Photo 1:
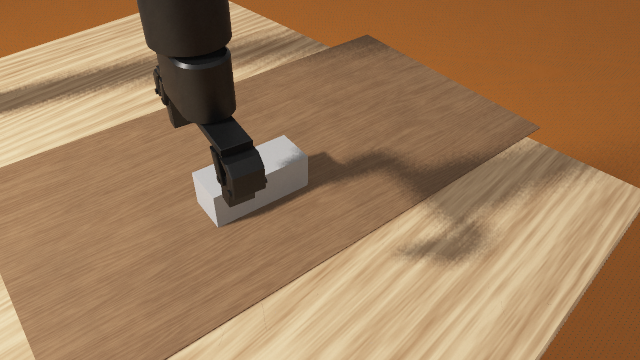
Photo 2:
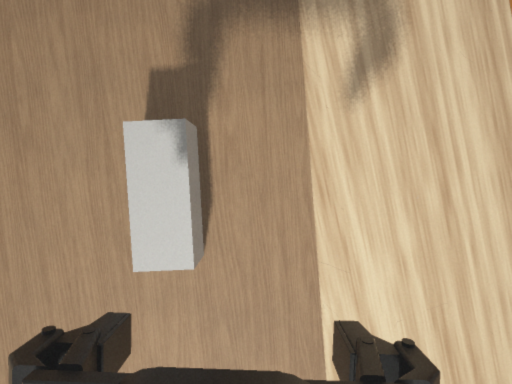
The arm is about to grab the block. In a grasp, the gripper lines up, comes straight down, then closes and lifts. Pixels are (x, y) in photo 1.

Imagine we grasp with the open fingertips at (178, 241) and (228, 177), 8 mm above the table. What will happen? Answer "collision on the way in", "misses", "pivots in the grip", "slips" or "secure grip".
collision on the way in
